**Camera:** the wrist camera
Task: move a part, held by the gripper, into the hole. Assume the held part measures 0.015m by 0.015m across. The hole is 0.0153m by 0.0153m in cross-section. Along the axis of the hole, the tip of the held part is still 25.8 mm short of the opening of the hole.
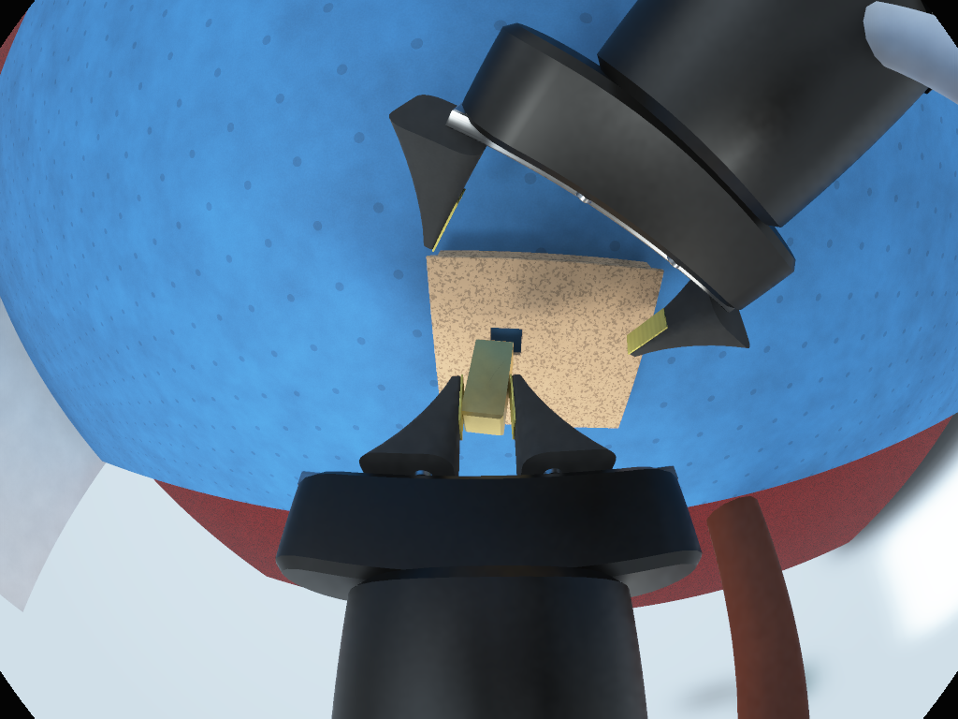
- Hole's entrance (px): (506, 341)
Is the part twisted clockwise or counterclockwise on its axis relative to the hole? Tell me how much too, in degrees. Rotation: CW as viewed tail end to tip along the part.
1° counterclockwise
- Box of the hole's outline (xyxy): [490, 327, 522, 355]
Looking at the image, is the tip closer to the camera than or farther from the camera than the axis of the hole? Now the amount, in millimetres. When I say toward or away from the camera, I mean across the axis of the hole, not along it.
12 mm closer
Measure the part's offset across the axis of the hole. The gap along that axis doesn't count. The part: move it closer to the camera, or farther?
Farther
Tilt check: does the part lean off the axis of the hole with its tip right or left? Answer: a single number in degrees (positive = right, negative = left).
3
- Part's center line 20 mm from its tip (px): (488, 391)
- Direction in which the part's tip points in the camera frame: [0.16, -0.78, 0.60]
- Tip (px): (495, 350)
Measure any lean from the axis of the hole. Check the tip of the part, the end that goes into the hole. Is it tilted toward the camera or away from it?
Toward the camera
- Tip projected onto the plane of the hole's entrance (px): (498, 319)
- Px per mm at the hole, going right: 2.0
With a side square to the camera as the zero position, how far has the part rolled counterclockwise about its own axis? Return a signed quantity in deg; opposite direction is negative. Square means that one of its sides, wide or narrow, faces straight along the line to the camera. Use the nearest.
8
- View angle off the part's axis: 51°
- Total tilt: 16°
